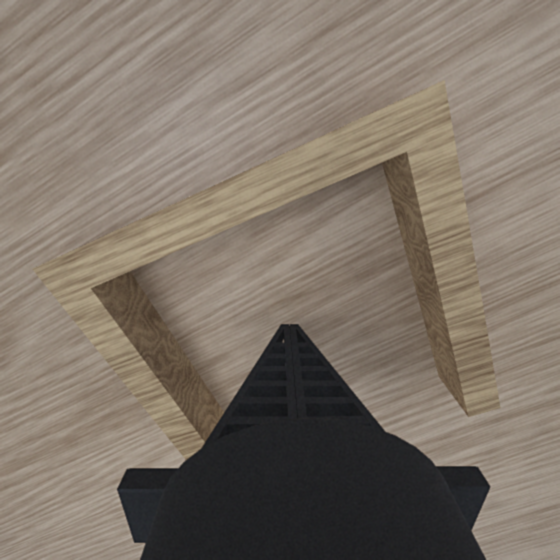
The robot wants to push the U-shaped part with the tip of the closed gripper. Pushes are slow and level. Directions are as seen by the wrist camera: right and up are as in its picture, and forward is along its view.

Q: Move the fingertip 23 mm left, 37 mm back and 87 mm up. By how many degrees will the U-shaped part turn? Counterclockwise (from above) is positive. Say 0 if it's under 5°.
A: 0

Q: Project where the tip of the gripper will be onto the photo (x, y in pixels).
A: [236, 131]

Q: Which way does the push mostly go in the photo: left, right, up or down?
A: up
